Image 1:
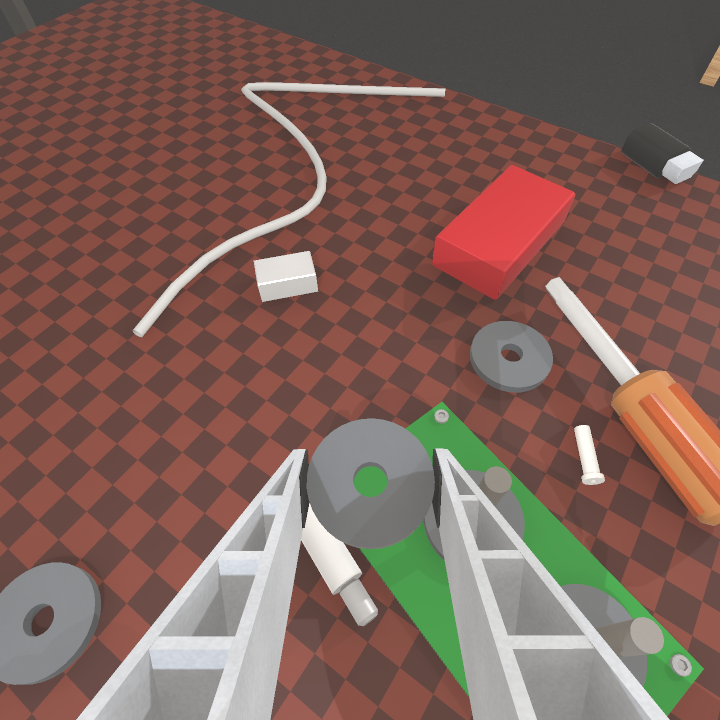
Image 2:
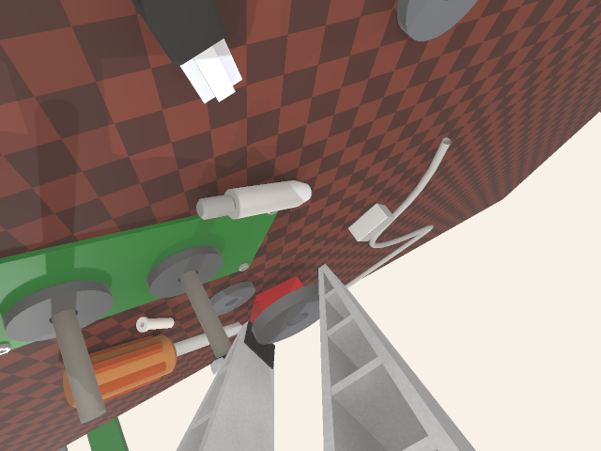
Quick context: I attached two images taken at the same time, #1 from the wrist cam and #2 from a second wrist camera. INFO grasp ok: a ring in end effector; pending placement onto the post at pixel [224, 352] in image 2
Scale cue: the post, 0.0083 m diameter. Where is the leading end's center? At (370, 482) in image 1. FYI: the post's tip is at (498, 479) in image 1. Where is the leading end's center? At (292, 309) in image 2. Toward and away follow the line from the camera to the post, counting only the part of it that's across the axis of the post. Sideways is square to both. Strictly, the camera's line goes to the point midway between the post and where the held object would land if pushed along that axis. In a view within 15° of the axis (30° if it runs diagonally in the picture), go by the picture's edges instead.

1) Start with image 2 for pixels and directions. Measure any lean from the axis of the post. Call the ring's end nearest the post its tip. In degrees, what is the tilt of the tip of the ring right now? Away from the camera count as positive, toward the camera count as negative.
+7°

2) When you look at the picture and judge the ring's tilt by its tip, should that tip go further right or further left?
The tip should go further left.

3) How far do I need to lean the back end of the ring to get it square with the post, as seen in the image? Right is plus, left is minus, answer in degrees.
2°

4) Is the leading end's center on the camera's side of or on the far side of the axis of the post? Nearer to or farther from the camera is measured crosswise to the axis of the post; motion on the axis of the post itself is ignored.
Camera's side

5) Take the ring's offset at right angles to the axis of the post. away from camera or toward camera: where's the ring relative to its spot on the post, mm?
toward camera, 19 mm

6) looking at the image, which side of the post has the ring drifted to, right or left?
right

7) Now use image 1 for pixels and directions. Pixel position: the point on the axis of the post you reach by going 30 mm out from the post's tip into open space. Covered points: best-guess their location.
(523, 438)

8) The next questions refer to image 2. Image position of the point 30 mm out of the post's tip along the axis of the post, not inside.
(256, 419)

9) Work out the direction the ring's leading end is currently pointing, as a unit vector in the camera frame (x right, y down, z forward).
[-0.47, -0.74, 0.49]

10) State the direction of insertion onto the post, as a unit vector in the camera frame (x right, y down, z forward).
[-0.51, -0.77, 0.38]

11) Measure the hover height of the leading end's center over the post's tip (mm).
2

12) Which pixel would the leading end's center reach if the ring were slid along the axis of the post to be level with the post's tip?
(289, 304)

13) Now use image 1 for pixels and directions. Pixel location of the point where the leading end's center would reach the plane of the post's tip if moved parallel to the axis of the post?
(370, 485)
